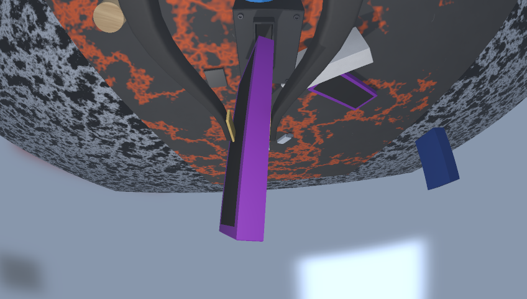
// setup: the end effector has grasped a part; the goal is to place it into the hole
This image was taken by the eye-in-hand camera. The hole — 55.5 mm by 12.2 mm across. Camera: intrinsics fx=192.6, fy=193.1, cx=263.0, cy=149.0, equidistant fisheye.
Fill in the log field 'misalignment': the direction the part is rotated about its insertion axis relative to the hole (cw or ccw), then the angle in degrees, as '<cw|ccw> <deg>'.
cw 20
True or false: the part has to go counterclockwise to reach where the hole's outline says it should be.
True.
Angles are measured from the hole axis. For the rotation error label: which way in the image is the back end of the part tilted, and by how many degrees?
Left, 3°
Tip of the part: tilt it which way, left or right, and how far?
3° to the left
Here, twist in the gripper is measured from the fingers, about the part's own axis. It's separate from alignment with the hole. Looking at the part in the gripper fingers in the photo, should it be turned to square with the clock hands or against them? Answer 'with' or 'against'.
against
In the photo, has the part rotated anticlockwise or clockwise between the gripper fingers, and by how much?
It has rotated 20° clockwise between the fingers.
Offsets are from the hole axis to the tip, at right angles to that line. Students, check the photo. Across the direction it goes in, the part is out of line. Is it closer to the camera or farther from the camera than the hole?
Farther
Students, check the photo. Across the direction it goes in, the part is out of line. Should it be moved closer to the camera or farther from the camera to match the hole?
Closer
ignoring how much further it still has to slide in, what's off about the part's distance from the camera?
it's too far
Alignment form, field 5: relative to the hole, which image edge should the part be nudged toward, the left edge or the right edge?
Right edge
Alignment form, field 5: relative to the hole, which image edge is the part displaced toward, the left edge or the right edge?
Left edge
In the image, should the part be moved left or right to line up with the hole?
Right
